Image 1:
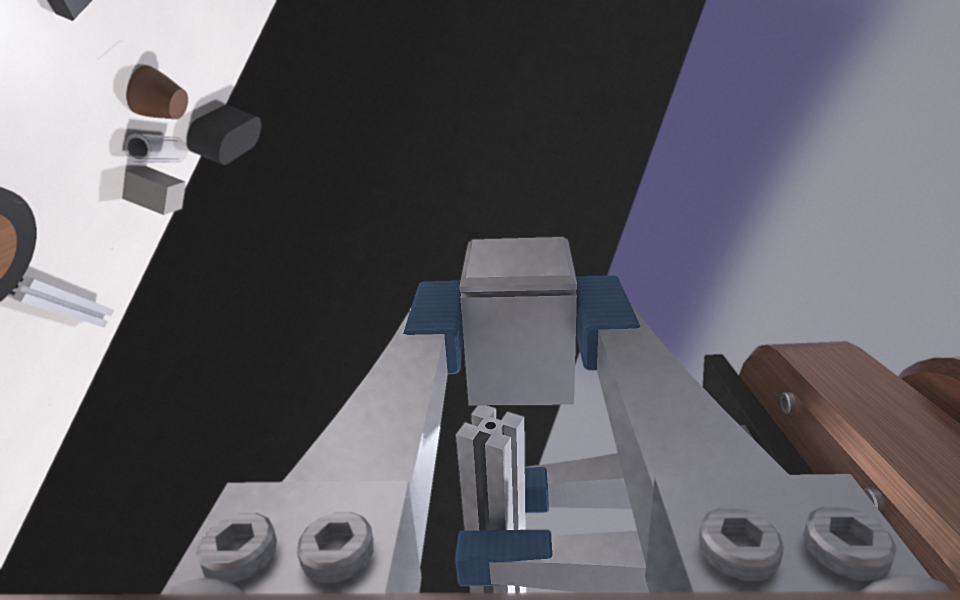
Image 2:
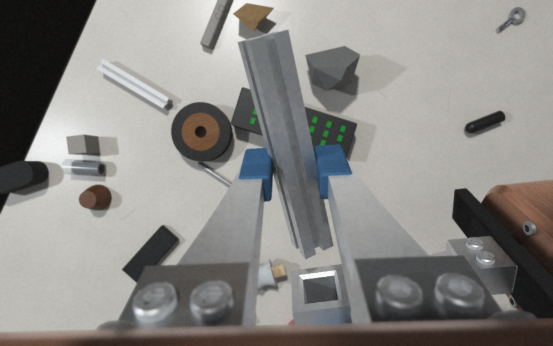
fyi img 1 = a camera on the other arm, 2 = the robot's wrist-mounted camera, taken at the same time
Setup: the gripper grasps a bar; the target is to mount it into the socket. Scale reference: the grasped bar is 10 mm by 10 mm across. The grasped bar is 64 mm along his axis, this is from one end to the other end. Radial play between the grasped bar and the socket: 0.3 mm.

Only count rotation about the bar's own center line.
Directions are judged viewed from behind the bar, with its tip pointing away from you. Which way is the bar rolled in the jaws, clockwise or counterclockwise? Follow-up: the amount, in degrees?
24° counterclockwise
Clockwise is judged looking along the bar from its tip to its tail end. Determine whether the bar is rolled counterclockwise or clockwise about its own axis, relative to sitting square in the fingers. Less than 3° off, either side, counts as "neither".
Clockwise
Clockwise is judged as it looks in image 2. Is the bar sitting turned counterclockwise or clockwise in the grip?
Counterclockwise
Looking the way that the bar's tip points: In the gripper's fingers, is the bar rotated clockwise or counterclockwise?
Counterclockwise
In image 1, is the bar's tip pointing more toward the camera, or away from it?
Toward
